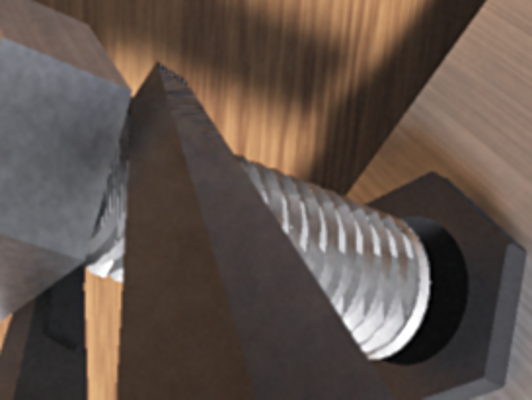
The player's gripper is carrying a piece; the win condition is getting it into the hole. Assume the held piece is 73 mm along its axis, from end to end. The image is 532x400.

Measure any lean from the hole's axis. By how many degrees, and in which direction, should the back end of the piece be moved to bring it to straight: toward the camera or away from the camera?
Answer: 3.9°, toward the camera

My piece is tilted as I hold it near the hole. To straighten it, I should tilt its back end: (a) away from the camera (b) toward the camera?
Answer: b

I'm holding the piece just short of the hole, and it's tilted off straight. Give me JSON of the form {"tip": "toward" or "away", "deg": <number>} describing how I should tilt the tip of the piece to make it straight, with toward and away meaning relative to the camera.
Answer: {"tip": "away", "deg": 3.9}

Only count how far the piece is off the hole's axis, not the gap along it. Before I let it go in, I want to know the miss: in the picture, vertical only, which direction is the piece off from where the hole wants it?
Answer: Down

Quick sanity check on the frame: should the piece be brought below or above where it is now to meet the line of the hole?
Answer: Above

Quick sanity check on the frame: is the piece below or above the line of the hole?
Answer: Below

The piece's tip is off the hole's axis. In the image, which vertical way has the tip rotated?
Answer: Up

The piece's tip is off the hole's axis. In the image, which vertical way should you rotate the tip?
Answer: Down

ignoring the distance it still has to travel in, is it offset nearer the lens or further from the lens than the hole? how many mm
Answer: nearer the lens, 3 mm

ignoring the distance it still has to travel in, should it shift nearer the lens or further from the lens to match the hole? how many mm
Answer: further from the lens, 3 mm
